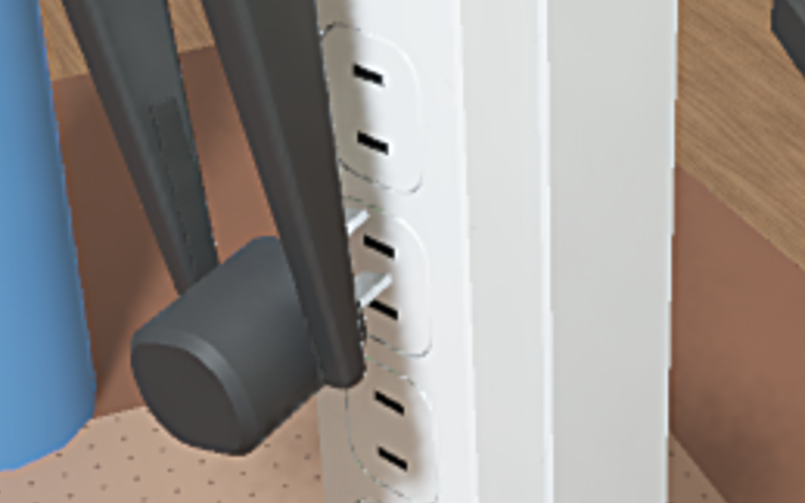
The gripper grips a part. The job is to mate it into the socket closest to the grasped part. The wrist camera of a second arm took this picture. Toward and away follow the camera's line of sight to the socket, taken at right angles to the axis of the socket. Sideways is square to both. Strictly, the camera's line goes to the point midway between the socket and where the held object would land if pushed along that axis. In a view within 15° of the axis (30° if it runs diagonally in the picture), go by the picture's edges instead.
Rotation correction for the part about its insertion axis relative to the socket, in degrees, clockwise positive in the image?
+15

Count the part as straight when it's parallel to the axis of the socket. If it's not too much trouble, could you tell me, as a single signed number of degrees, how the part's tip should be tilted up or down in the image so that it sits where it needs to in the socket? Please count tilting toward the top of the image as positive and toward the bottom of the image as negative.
-7°

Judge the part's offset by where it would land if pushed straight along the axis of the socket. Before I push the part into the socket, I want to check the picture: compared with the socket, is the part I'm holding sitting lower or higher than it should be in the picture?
higher

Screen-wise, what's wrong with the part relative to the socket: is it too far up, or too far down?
It's too far up on the screen.

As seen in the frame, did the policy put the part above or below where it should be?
Above

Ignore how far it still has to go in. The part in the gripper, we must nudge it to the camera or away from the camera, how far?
Away from the camera, 5 mm.

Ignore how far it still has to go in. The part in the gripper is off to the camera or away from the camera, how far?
To the camera, 5 mm.
